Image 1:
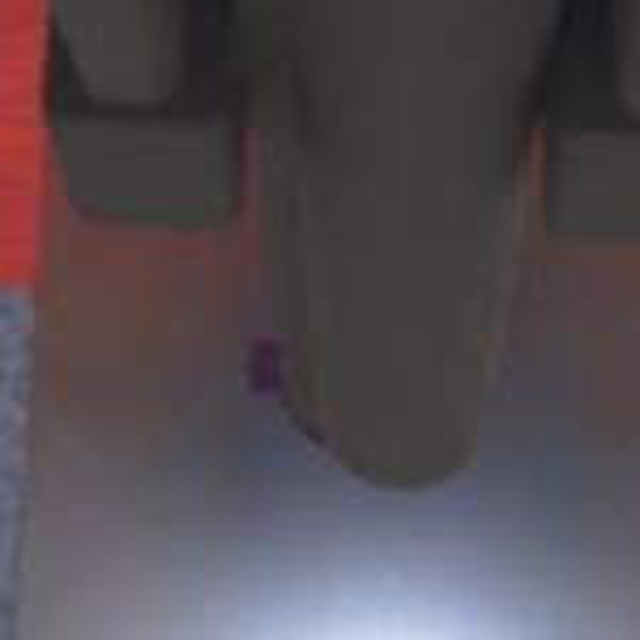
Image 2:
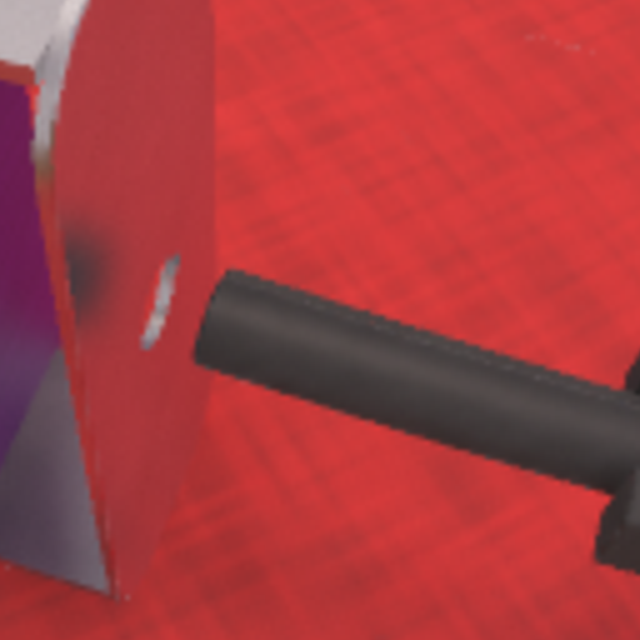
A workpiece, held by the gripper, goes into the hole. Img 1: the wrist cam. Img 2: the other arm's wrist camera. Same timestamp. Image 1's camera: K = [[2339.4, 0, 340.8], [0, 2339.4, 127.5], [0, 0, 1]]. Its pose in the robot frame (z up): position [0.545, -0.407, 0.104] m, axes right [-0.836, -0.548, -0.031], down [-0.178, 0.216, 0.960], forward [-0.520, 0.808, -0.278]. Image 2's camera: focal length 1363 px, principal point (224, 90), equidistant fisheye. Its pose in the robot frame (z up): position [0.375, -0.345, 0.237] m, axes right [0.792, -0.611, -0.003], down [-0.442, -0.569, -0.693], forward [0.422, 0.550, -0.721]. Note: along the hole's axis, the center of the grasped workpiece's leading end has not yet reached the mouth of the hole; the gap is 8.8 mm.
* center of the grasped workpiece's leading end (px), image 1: (402, 407)
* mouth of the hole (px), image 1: (362, 369)
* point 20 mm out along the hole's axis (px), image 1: (359, 322)
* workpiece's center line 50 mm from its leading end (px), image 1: (412, 181)
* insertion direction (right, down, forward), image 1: [0.02, 0.28, 0.96]
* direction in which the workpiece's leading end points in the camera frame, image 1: [0.01, 0.38, 0.92]
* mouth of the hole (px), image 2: (158, 303)
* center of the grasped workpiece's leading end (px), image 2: (206, 319)
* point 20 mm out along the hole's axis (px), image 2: (286, 337)
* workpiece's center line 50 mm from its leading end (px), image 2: (536, 424)
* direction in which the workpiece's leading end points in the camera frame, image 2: [-0.94, -0.30, 0.14]
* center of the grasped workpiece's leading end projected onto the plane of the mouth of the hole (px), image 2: (149, 303)
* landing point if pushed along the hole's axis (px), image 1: (401, 425)
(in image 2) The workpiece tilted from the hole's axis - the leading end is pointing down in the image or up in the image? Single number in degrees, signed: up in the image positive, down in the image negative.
4
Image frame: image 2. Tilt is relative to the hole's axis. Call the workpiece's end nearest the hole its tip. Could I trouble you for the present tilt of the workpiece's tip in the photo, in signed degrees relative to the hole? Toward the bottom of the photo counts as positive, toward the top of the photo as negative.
-4°
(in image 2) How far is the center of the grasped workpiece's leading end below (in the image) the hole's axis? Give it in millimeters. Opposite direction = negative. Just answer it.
0
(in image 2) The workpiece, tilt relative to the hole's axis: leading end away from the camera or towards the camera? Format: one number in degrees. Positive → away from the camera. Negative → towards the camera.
-5
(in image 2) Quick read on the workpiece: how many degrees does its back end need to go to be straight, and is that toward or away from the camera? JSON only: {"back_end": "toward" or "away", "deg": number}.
{"back_end": "toward", "deg": 5}
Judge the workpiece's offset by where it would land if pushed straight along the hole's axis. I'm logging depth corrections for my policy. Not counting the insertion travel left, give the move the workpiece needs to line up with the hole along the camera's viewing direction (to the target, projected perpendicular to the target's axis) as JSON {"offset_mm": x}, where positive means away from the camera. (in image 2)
{"offset_mm": 6}
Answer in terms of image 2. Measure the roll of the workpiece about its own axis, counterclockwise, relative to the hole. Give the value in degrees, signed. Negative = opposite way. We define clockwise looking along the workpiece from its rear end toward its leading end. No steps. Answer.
0
